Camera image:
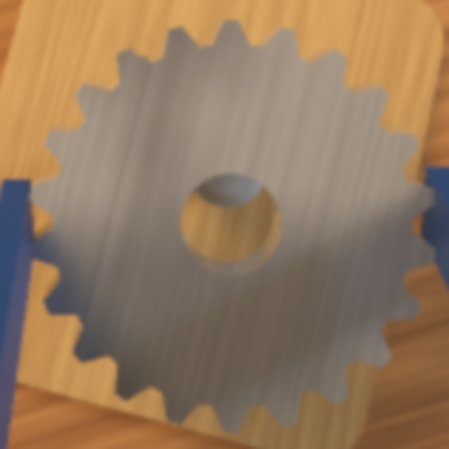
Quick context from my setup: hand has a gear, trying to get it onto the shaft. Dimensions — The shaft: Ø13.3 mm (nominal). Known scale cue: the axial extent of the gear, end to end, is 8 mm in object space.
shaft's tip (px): [228, 165]
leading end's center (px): [226, 213]
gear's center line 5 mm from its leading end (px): [229, 220]
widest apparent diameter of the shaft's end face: 62 px
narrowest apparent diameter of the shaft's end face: 60 px
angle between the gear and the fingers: 22°

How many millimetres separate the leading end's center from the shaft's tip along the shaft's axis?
Hard to tell when looking along the axis: probably 6 to 24 mm. A side view would settle it.
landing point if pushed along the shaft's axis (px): [215, 206]

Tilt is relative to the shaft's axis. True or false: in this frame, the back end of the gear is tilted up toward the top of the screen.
False

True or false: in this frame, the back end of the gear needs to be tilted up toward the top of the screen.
True

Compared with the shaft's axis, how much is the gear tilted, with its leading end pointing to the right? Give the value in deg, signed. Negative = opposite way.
2

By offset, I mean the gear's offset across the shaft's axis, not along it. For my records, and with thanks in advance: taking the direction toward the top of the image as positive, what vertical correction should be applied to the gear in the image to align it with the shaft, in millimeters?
+6.4 mm

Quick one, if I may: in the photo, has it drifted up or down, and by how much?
Down, 6.4 mm
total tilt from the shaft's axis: 6°
